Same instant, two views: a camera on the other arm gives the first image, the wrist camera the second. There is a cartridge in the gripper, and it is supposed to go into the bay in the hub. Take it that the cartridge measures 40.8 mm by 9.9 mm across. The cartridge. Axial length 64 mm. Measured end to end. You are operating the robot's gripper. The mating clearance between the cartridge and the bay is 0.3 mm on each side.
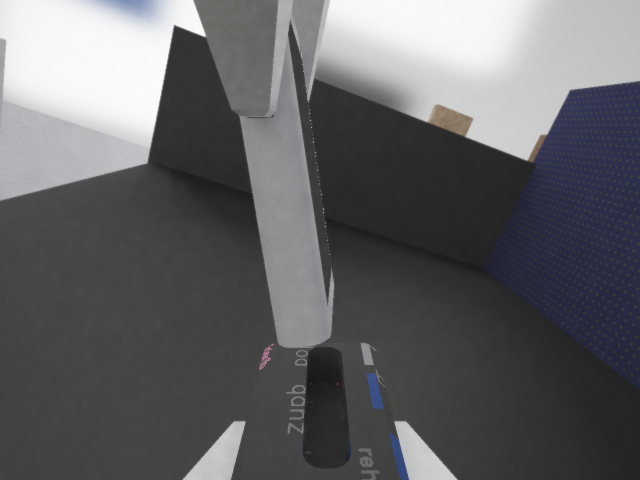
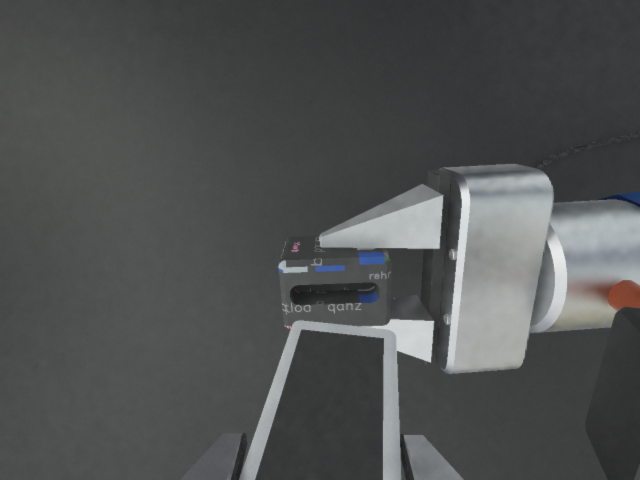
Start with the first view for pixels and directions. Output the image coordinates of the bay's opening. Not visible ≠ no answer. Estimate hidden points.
(325, 394)
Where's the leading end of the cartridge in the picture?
(311, 307)
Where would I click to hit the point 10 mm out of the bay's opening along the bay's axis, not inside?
(325, 361)
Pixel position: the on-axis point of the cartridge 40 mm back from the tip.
(284, 129)
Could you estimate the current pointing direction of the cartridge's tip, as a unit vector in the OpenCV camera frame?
[0.14, 0.98, 0.14]
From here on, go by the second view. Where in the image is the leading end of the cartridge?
(343, 334)
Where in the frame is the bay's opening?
(334, 294)
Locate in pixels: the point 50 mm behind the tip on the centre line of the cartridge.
(322, 466)
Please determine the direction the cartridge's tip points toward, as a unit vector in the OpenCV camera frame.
[0.17, -0.47, 0.87]
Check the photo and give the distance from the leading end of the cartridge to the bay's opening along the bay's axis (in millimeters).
27 mm
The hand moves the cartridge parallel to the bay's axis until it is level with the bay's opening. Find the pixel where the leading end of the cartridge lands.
(339, 300)
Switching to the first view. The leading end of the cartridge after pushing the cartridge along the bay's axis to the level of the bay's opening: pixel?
(312, 400)
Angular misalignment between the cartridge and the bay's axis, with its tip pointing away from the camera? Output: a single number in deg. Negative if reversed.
-9.5
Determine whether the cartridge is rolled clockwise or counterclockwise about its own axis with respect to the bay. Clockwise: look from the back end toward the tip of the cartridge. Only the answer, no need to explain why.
Clockwise
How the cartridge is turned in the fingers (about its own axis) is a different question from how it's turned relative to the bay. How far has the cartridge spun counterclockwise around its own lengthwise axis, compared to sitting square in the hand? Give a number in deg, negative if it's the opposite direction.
0.7
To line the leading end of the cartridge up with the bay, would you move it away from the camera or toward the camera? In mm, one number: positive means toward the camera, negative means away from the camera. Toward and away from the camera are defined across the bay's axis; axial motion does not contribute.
-2
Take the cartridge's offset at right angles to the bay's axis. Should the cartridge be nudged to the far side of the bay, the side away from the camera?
Yes
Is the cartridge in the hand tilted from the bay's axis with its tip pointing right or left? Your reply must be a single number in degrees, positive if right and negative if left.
8.1
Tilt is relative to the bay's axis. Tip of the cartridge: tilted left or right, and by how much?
Right by 8.1°
